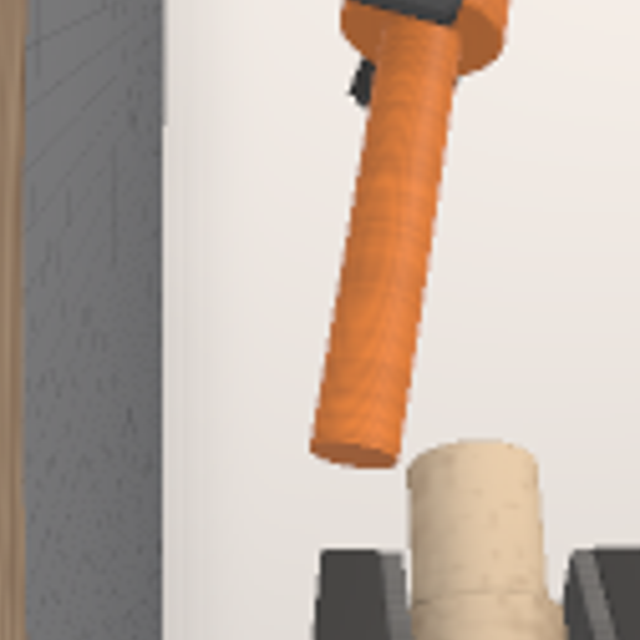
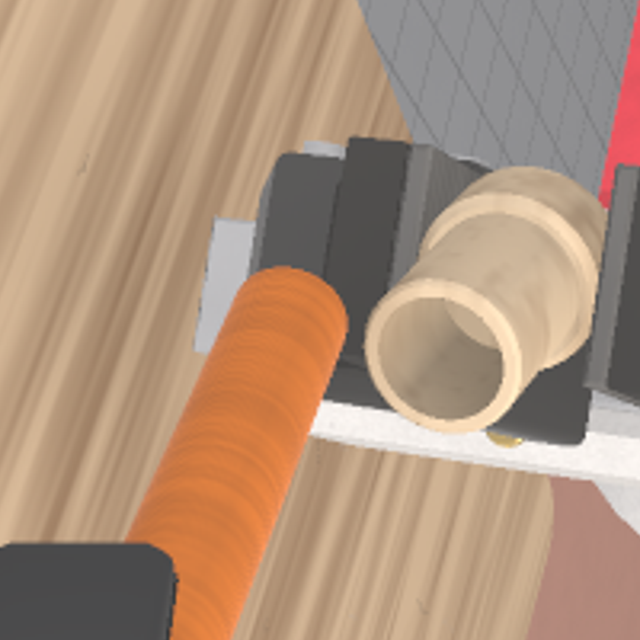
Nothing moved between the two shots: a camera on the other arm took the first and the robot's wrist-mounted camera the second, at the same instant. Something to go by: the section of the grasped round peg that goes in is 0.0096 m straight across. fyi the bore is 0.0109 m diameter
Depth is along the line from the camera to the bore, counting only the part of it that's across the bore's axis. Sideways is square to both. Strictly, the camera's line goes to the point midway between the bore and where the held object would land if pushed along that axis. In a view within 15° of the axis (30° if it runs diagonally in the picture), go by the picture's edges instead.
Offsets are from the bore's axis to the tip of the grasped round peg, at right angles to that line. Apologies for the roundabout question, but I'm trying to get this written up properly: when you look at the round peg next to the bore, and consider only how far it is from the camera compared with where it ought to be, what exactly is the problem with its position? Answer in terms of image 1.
It's too far from the camera
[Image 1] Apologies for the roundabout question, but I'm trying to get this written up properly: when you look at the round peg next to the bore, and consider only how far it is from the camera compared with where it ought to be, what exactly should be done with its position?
Move it closer to the camera
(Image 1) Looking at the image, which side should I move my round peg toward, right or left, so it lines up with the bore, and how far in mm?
Right, 12 mm
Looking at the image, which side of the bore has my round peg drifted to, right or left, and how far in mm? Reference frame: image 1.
Left, 12 mm
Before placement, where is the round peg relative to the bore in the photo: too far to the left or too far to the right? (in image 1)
It's too far to the left.
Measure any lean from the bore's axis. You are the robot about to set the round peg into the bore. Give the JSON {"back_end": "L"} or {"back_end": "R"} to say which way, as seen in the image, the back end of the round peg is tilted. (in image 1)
{"back_end": "R"}
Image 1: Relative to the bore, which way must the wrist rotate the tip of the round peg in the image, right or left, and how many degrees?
Right, 11 degrees
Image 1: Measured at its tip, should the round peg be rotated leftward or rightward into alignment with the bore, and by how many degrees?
Rightward, 11°
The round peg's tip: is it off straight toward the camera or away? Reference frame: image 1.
Away, by 7°.
